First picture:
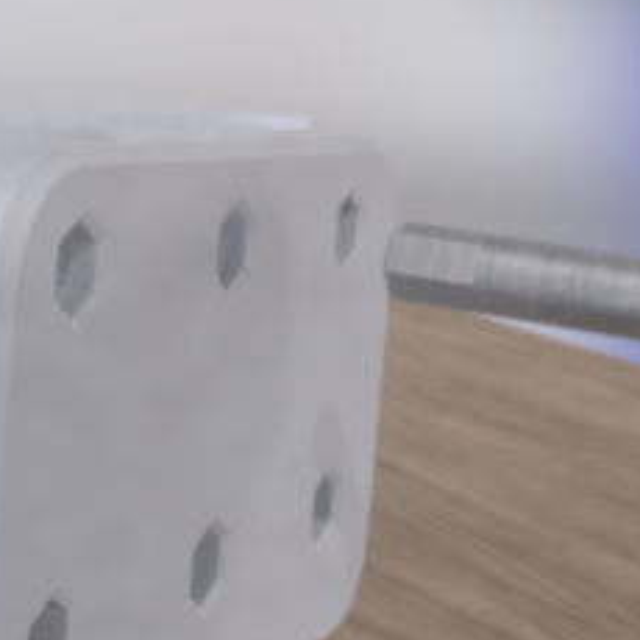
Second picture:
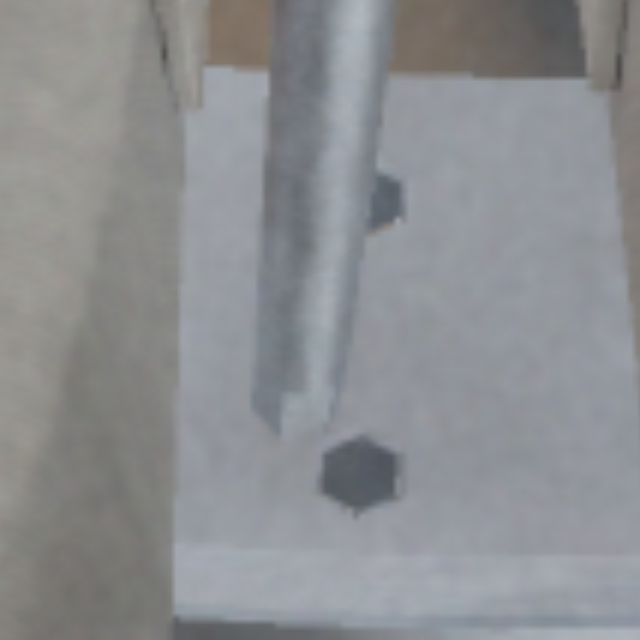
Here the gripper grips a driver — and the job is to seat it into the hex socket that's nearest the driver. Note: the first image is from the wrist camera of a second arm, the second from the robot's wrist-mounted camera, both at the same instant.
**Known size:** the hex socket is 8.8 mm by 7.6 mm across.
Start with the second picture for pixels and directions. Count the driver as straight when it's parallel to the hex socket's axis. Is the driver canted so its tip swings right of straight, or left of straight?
Left

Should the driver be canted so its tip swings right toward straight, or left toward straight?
Right

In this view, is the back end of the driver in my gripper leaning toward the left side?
No

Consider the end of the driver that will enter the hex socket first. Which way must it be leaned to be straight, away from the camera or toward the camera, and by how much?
Away from the camera, 2°

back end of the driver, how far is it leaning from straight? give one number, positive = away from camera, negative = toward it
+2°

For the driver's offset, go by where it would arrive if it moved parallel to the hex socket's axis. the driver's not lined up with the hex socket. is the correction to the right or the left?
to the right

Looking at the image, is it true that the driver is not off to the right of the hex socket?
Yes

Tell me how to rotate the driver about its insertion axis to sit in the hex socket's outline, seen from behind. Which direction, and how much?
Counterclockwise, 18 degrees

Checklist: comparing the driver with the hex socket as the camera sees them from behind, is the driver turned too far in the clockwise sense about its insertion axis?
Yes

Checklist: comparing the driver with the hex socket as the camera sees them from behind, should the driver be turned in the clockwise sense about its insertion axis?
No
